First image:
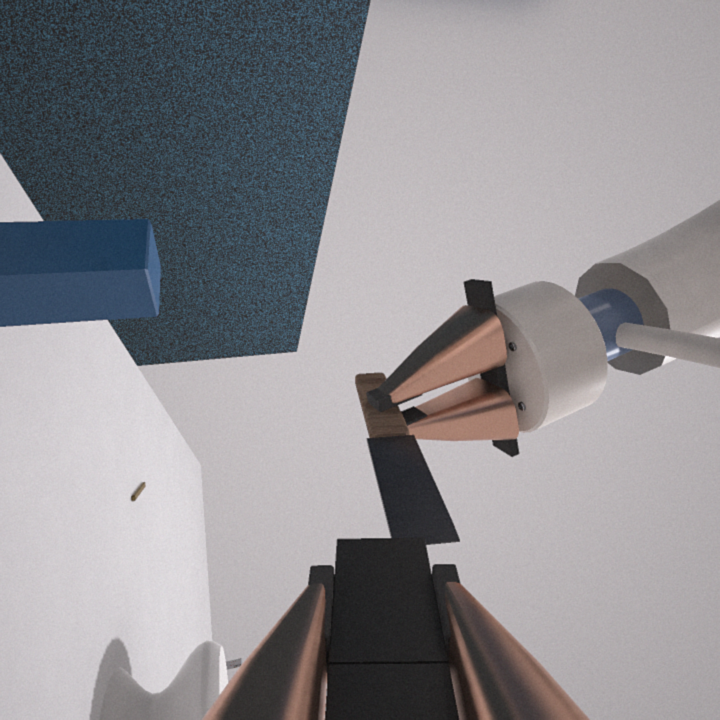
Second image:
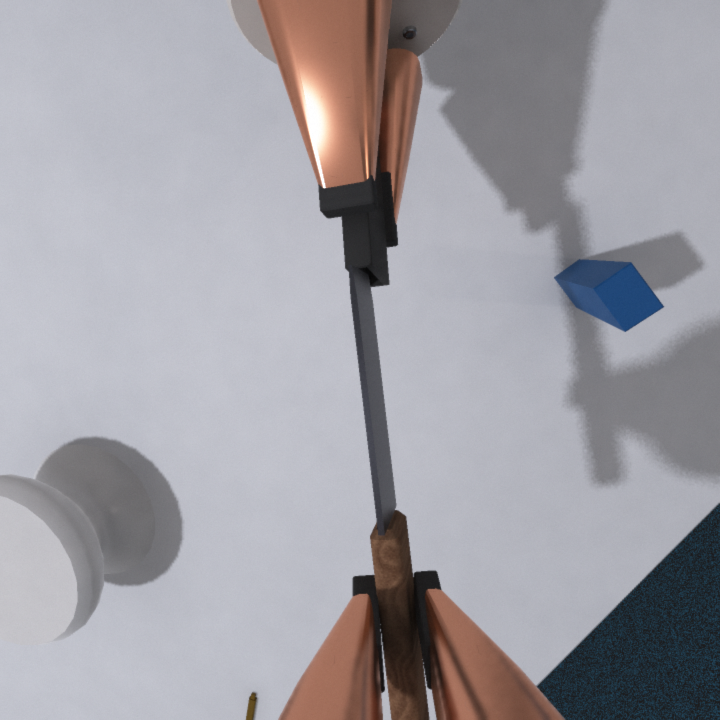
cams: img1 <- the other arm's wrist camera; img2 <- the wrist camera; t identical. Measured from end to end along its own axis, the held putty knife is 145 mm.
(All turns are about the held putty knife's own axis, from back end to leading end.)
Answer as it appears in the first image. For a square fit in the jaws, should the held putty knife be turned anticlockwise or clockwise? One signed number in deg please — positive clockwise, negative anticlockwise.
-12.4
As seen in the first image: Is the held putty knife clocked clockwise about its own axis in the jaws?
Yes
